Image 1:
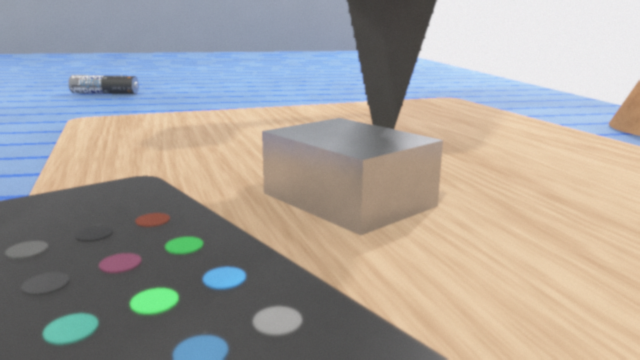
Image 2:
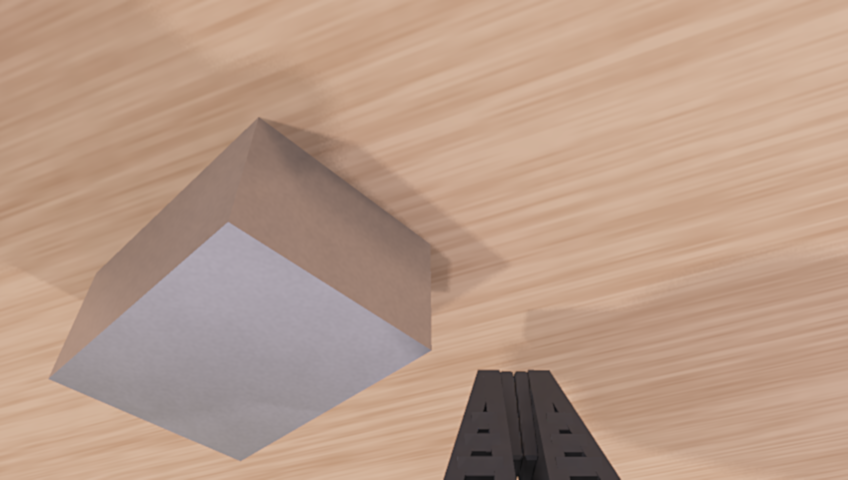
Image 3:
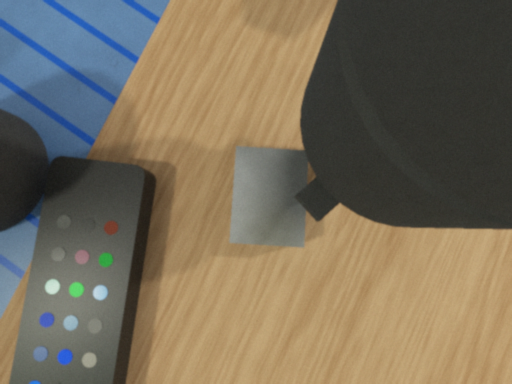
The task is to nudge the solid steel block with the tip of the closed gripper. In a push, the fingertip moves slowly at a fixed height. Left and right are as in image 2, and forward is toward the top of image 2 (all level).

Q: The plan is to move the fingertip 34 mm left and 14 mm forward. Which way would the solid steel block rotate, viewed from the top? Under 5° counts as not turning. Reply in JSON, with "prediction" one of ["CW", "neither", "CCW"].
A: {"prediction": "CCW"}

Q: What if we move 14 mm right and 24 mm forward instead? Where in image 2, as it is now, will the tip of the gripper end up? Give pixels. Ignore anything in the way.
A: (613, 293)
